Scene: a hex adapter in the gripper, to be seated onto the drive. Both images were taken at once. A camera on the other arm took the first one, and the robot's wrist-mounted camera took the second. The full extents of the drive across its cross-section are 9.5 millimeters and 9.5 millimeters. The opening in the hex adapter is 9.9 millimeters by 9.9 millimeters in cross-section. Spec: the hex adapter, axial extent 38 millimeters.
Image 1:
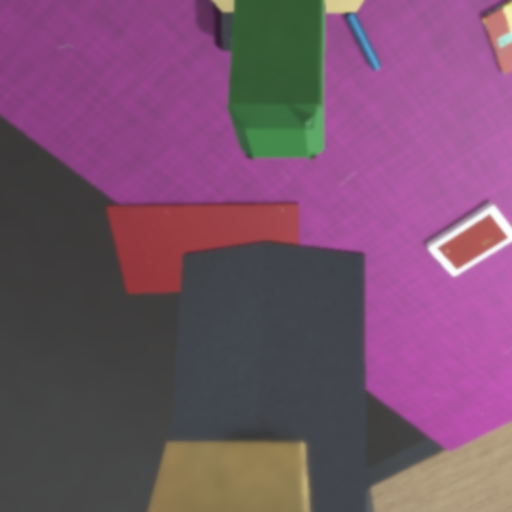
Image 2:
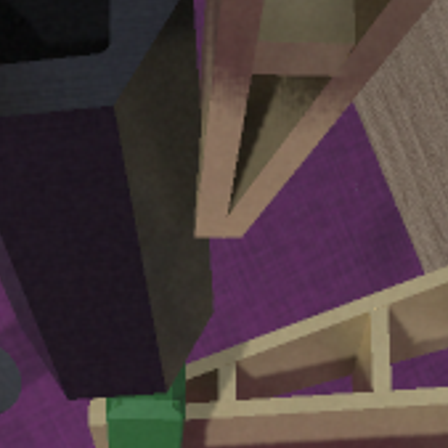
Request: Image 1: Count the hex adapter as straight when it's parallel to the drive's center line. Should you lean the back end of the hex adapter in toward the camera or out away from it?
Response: toward
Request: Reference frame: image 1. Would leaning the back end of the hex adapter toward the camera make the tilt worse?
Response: No
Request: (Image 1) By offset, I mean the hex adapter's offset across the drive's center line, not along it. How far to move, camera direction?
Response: 3.2 mm toward the camera.
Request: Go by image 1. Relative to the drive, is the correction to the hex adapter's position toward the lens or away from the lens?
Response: Toward the lens
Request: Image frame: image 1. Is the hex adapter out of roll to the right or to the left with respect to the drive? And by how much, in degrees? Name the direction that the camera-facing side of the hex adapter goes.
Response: 2° left
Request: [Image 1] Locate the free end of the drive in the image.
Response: (278, 143)
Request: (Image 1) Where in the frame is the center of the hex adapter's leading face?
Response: (280, 262)
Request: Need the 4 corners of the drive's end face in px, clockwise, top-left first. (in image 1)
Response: (235, 123), (313, 123), (316, 161), (246, 161)
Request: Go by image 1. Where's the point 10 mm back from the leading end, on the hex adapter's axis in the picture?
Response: (278, 358)
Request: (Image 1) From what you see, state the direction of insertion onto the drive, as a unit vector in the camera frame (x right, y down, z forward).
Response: [0.00, -0.96, 0.29]
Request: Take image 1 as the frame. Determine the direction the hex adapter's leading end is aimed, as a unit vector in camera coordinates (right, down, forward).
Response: [0.01, -0.98, 0.17]
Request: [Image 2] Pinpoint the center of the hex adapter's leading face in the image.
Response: (116, 320)
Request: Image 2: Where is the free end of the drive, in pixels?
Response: (146, 375)
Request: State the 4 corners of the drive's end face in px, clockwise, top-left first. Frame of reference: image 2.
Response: (114, 344), (179, 346), (179, 406), (112, 405)
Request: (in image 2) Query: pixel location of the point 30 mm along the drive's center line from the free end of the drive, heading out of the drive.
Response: (150, 205)
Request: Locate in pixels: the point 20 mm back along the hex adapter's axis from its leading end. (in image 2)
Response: (83, 188)
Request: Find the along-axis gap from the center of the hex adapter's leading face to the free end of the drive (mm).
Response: 12.1
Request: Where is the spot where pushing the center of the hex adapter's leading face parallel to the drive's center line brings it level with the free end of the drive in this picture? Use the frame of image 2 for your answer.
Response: (118, 377)
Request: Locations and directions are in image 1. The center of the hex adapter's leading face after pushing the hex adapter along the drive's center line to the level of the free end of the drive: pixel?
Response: (283, 158)
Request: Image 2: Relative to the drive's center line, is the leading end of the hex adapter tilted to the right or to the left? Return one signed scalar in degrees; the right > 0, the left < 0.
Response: 7
